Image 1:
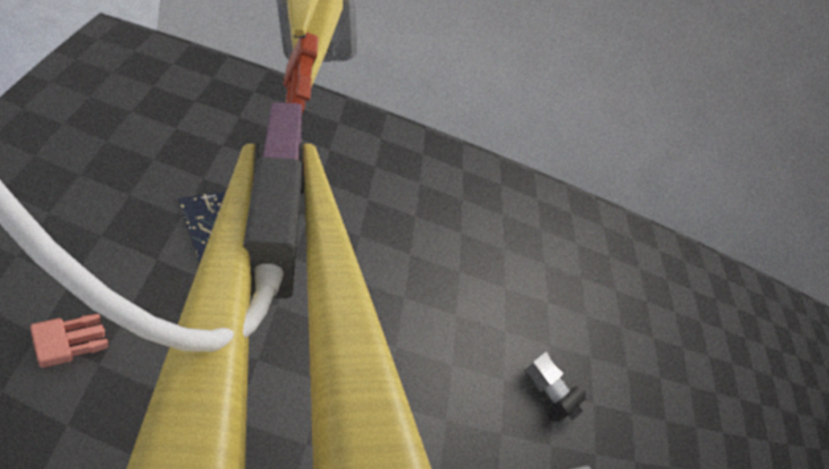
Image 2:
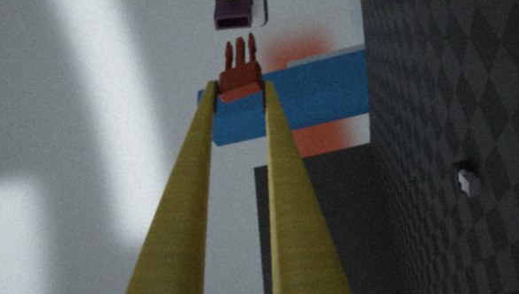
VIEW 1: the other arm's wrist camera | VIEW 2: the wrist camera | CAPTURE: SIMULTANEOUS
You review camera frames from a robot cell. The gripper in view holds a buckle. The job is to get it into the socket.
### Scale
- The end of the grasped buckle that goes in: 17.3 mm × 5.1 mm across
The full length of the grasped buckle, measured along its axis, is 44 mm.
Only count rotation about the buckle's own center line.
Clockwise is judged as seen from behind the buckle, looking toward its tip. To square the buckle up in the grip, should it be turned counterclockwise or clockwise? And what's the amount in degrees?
Clockwise, 27°
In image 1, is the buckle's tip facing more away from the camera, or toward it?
Toward
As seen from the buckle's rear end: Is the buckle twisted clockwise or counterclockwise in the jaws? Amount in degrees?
Counterclockwise, 27°
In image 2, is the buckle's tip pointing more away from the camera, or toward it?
Away
